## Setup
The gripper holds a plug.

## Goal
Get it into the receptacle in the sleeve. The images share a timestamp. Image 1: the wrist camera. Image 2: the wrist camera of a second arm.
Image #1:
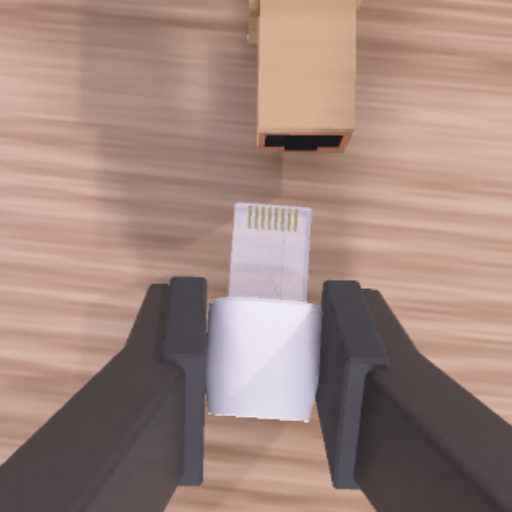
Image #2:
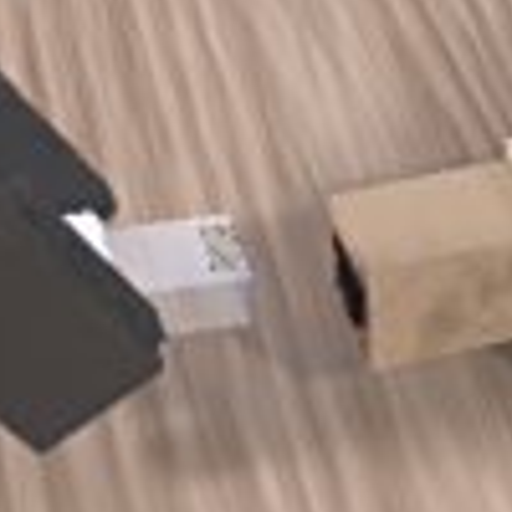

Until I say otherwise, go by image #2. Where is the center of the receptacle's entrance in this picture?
(350, 283)
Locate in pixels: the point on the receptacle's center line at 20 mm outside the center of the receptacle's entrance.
(176, 321)
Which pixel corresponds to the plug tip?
(240, 268)
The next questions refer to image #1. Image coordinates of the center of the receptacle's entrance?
(302, 141)
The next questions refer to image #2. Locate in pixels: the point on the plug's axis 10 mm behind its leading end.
(151, 280)
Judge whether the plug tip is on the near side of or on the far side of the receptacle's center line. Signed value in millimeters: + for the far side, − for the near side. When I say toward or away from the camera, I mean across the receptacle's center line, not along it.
2.8
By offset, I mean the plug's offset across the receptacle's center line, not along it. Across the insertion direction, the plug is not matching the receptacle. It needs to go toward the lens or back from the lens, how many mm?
Toward the lens, 2.8 mm.
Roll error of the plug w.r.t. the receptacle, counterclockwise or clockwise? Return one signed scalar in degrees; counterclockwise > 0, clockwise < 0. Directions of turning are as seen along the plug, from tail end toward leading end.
-2
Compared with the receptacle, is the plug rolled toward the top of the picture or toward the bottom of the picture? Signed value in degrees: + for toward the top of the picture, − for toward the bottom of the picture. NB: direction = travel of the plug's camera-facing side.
-2
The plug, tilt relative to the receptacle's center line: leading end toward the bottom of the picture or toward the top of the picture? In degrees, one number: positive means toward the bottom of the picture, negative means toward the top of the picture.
4
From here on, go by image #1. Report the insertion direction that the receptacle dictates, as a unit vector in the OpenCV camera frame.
[0.02, -1.00, 0.08]
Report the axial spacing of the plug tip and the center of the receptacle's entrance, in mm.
11.3
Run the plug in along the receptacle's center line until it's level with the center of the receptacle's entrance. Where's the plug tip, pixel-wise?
(272, 137)
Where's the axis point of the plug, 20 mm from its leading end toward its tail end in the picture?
(263, 337)
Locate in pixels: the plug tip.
(271, 209)
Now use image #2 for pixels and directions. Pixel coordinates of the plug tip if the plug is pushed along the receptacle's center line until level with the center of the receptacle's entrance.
(337, 247)
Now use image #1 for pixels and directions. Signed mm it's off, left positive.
4.7 mm
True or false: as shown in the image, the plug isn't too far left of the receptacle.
False
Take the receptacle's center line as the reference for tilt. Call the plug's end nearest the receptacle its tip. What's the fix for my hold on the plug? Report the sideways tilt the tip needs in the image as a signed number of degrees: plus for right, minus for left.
-3°
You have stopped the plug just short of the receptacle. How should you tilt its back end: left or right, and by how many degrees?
Right, 3°
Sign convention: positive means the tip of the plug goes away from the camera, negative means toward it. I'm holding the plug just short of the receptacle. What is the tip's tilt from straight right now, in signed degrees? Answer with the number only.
3
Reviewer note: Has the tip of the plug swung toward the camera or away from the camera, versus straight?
The tip has swung 3° away from the camera.
